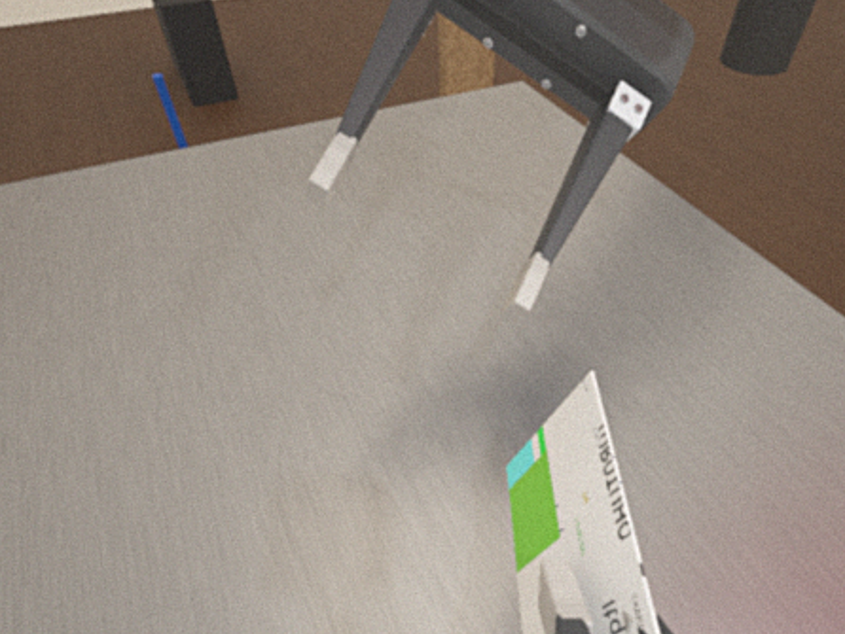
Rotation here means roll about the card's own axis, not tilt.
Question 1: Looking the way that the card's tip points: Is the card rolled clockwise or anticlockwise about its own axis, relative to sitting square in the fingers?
Clockwise
